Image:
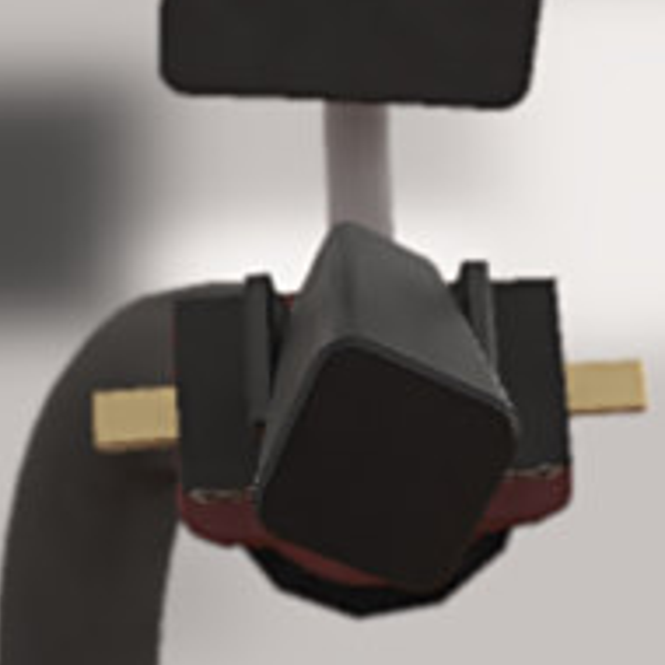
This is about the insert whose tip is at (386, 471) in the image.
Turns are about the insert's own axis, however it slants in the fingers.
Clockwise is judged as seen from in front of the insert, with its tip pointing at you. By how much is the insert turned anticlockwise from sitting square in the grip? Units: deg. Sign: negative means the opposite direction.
-28
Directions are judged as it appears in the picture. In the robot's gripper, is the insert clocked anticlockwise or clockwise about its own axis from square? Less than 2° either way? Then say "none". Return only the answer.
Clockwise
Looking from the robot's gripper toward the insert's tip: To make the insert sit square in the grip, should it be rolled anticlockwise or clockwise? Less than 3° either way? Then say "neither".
Clockwise
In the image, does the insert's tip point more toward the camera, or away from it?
Toward
